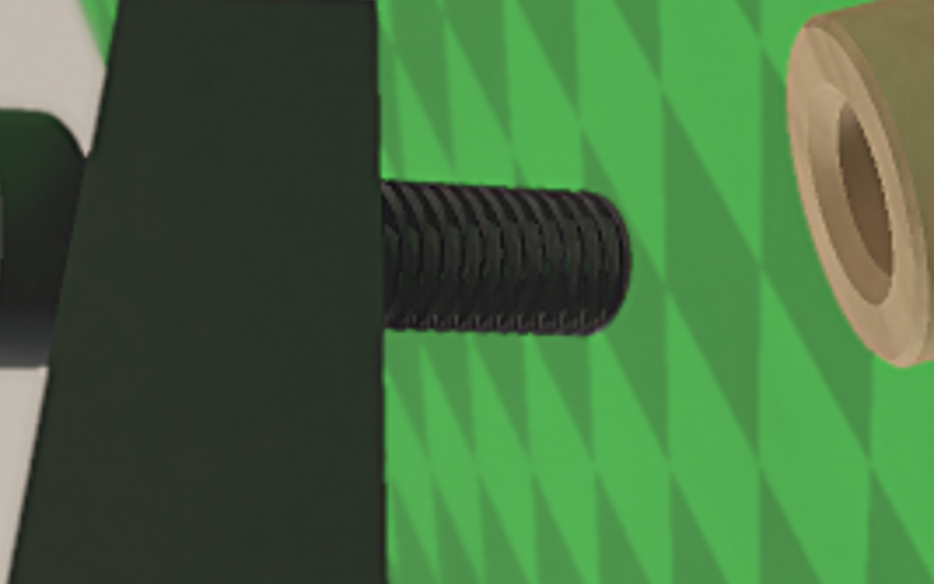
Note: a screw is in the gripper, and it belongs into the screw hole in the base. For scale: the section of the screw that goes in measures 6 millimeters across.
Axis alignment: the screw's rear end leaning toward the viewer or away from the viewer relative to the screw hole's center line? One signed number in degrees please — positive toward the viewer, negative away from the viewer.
+26
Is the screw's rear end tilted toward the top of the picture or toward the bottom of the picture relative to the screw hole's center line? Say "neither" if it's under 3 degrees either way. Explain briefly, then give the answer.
Leading end at (590, 263)
20 mm back along its center line: (153, 245)
If it were straight, that would be at (97, 391)
The difference has a component of 124.4 px toward the top of the picture
At about 26.84 px/mm, that's 124.4 / 26.84 = 4.6 mm
Its rear end leans asin(4.6 / 20) = 13° that way, so its leading end points toward the bottom of the picture
=> up
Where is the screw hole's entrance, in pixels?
(849, 193)
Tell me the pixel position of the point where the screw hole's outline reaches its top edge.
(826, 105)
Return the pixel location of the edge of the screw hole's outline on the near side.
(875, 187)
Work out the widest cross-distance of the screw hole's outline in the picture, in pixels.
182
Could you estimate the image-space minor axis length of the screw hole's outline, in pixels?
52
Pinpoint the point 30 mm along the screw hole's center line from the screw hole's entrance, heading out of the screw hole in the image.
(122, 382)
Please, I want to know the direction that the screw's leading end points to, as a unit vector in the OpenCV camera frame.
[0.77, 0.02, 0.64]
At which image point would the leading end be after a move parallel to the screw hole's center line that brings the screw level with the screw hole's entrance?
(848, 197)
